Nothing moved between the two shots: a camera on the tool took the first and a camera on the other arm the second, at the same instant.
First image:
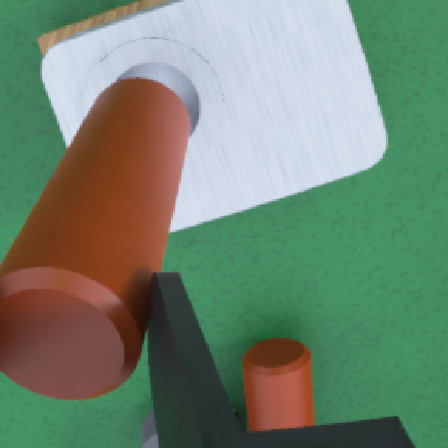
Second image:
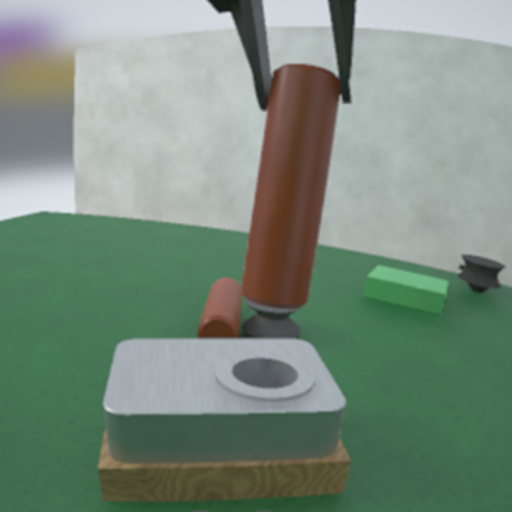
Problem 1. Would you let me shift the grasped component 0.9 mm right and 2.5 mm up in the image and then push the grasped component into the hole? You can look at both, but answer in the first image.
No. That move goes the wrong way. Tilt the grasped component's rear end 3° right and 9° up in the image, pivoting on its tip. Move the grasped component 0.9 mm right and 2.5 mm down in the image. Then push it straight in.

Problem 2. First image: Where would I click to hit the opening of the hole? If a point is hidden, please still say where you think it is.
(153, 108)

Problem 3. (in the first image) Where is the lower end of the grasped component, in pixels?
(140, 123)

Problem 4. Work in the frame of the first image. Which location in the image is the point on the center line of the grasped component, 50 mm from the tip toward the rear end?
(96, 237)

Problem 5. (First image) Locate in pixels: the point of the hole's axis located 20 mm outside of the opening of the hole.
(147, 126)

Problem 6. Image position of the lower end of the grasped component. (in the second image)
(273, 302)

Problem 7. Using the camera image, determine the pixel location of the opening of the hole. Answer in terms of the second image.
(265, 372)

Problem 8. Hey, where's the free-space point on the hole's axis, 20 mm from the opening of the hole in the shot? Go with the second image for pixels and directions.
(269, 320)

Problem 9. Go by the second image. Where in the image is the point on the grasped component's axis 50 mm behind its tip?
(296, 154)

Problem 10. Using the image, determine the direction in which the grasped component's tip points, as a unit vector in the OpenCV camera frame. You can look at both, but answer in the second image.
[-0.14, 0.93, 0.33]

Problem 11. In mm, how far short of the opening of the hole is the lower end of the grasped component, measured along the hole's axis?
27.7 mm

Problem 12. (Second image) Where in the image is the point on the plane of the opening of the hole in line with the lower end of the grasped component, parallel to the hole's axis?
(266, 375)

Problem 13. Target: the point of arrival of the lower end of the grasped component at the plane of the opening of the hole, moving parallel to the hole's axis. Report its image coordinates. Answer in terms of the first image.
(150, 99)
